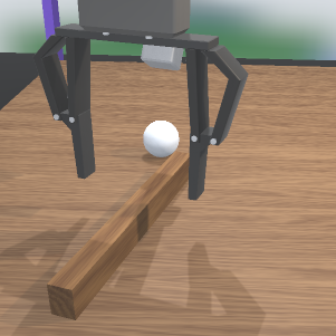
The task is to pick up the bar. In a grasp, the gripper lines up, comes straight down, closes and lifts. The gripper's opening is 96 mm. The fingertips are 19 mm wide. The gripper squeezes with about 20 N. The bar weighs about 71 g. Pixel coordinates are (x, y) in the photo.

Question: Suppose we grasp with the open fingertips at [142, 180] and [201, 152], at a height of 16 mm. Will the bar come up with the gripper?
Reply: No
